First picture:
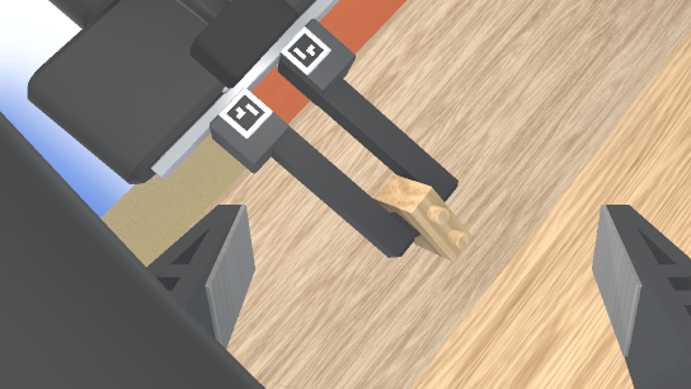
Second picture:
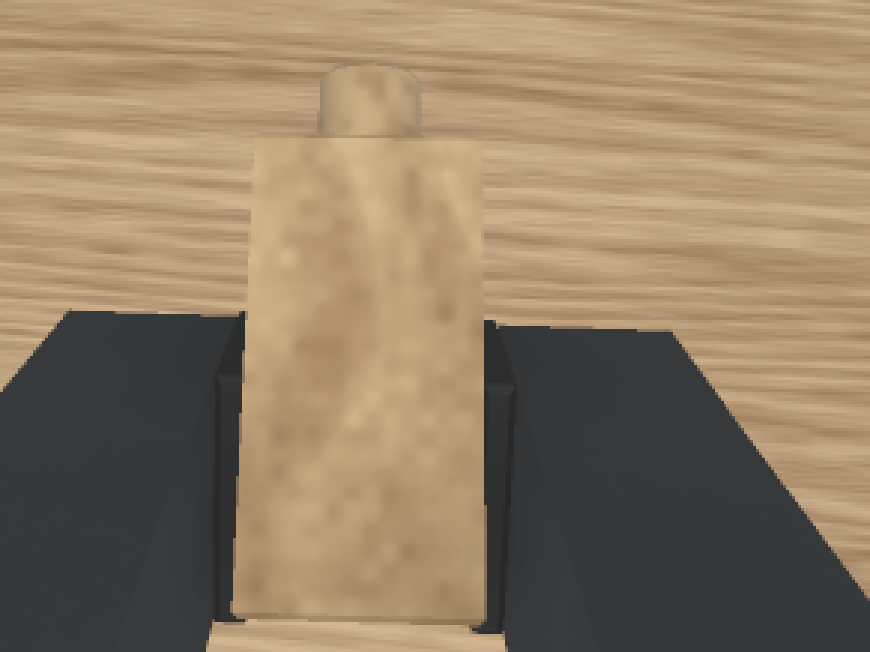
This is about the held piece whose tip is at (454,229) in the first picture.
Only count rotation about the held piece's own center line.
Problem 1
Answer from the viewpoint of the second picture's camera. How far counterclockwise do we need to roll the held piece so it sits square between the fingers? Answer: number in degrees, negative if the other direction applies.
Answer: 0
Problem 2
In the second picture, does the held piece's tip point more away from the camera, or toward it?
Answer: away
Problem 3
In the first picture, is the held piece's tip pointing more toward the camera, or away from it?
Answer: toward
